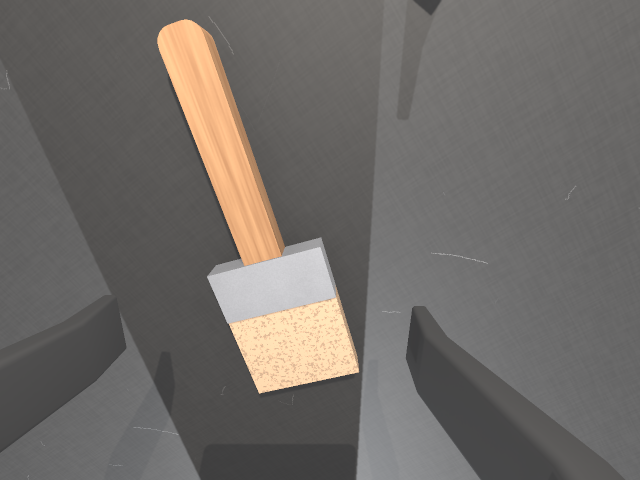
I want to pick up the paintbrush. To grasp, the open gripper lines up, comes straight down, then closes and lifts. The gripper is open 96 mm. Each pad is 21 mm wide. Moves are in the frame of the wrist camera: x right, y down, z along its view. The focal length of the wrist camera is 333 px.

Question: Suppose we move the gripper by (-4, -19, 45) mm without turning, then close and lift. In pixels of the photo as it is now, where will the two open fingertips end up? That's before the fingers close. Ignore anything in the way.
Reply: (170, 259) and (375, 266)

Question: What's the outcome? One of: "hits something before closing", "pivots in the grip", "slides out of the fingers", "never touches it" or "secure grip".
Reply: secure grip

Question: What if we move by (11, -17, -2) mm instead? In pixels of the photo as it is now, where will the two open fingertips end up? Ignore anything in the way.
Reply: (152, 272) and (444, 282)

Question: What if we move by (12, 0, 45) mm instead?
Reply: (203, 299) and (408, 306)
